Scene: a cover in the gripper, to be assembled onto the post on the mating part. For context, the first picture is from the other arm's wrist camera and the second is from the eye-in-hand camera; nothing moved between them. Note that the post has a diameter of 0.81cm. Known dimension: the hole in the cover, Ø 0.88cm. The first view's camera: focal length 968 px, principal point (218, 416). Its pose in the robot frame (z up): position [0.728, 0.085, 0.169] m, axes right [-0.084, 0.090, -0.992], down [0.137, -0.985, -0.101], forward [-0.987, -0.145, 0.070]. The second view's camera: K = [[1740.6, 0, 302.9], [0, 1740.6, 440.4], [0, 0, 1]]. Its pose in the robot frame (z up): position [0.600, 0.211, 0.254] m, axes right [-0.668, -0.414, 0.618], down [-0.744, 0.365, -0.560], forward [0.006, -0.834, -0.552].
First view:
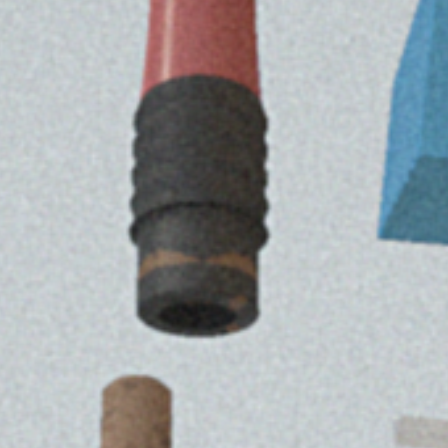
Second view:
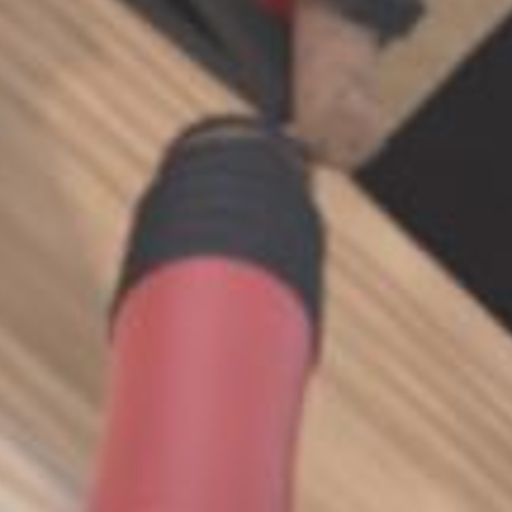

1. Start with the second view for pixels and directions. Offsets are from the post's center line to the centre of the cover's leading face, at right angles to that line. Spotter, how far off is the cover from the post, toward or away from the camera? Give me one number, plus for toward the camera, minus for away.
-1.9 mm
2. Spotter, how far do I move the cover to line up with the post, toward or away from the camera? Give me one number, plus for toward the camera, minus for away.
+1.9 mm
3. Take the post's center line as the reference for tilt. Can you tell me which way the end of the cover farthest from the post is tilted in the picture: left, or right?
Left
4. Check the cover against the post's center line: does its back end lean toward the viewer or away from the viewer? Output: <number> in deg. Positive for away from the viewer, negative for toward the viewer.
-1
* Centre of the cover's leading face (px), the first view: (197, 316)
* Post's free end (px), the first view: (137, 383)
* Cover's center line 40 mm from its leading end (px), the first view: (202, 13)
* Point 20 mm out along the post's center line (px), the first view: (142, 230)
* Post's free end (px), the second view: (340, 135)
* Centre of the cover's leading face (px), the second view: (236, 185)
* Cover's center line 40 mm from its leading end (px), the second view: (197, 456)
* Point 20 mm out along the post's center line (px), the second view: (347, 250)
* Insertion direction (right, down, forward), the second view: [-0.01, -0.59, 0.81]
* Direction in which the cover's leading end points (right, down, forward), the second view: [0.03, -0.58, 0.82]
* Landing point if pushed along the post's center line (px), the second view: (237, 155)
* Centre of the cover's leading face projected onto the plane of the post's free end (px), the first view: (197, 362)
